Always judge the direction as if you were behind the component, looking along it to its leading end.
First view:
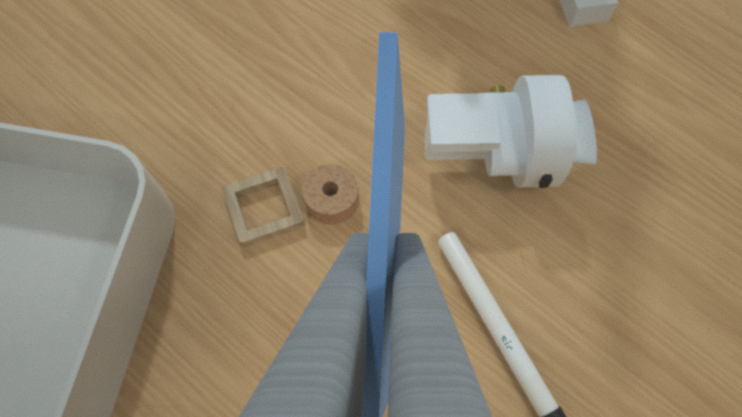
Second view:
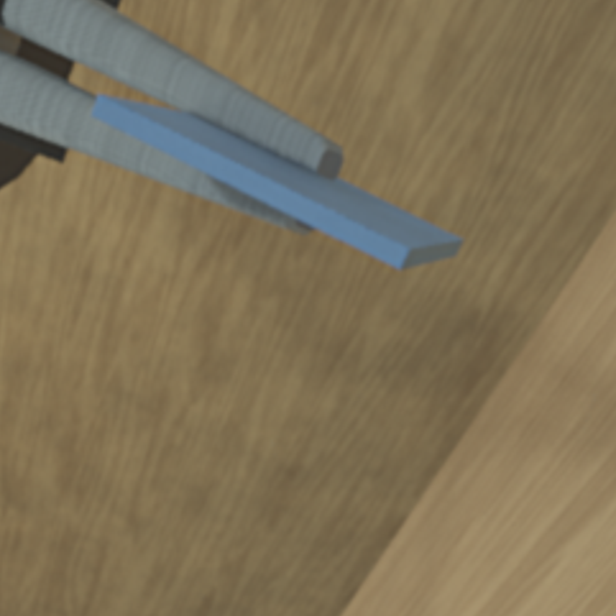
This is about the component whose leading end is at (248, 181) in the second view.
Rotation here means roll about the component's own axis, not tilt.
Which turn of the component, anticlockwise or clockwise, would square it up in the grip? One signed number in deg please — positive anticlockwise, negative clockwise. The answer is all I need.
-2
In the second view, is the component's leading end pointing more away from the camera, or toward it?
Toward
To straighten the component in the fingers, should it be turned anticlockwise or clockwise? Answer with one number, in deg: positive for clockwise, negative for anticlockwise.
2
